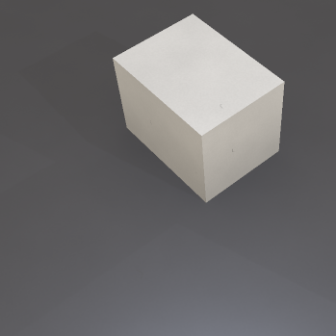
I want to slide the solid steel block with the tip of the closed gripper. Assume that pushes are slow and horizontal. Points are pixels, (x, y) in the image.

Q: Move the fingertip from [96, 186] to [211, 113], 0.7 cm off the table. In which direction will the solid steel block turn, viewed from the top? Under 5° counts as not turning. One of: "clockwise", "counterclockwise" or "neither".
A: clockwise
